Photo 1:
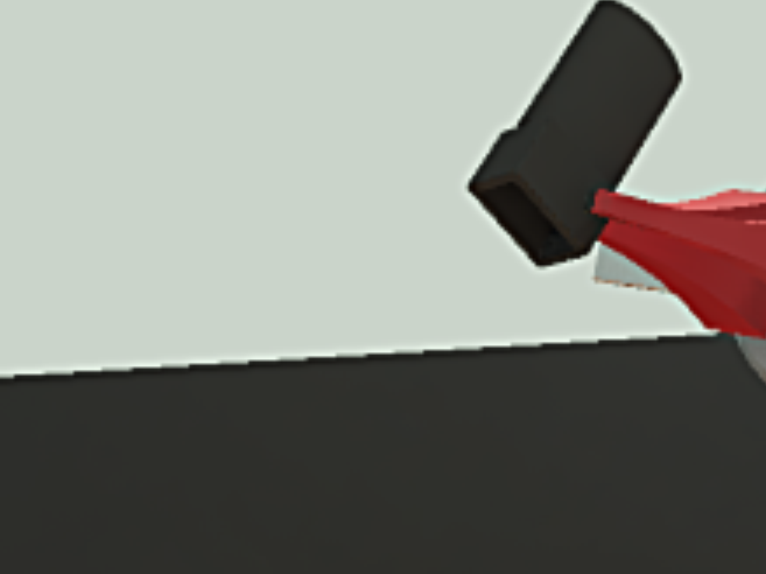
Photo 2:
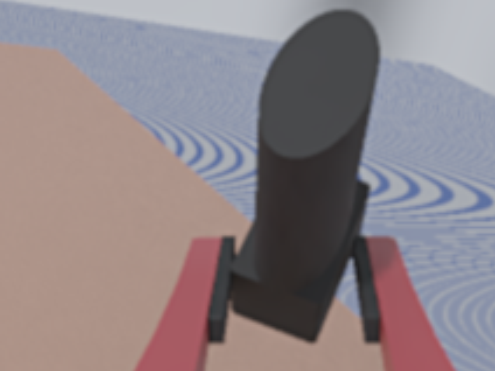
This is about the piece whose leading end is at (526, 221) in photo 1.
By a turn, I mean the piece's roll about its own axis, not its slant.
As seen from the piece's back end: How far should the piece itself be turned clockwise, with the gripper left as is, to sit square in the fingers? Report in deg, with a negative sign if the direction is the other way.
-22
